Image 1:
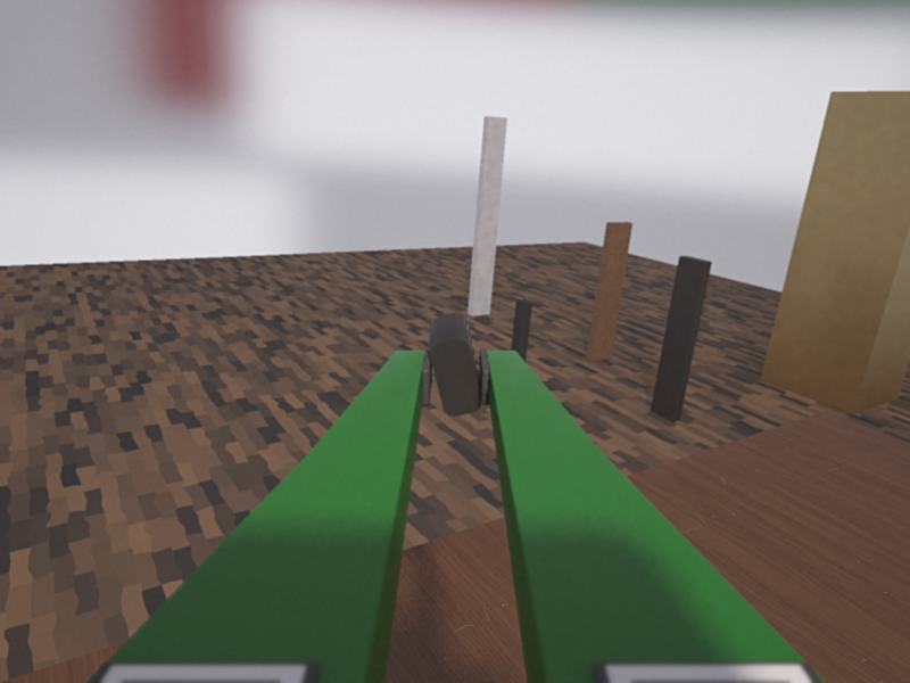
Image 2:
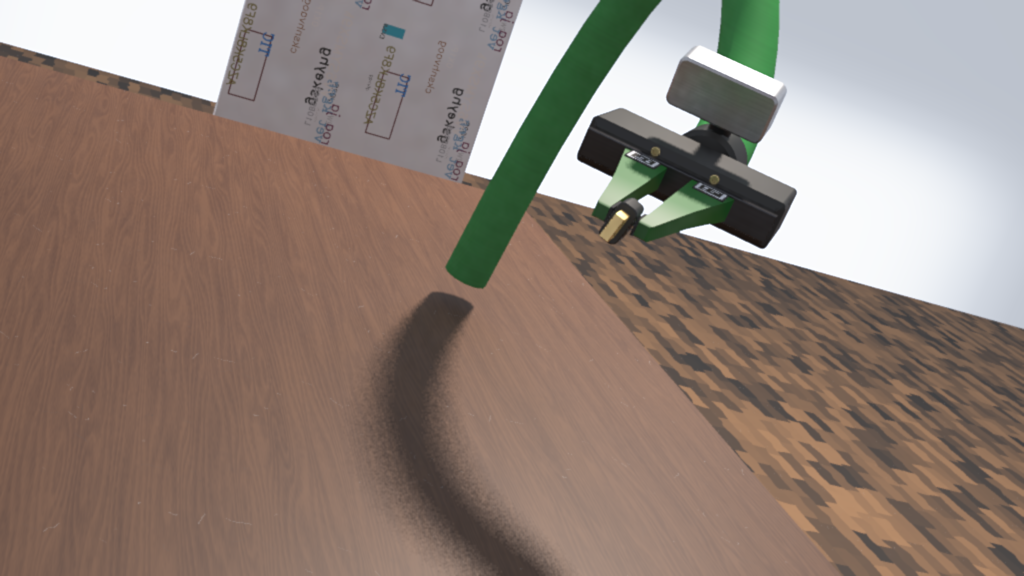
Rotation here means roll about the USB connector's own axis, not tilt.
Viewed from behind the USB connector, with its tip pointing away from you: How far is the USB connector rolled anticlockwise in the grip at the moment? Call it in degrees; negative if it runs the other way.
12.8

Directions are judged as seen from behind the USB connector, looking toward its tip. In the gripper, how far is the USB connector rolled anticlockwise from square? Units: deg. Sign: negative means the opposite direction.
12.8

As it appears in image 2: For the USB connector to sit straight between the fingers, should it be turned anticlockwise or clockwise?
anticlockwise

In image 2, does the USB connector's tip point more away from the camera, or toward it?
toward

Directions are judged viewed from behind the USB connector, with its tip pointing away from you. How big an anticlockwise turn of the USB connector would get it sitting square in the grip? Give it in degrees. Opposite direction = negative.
-12.8
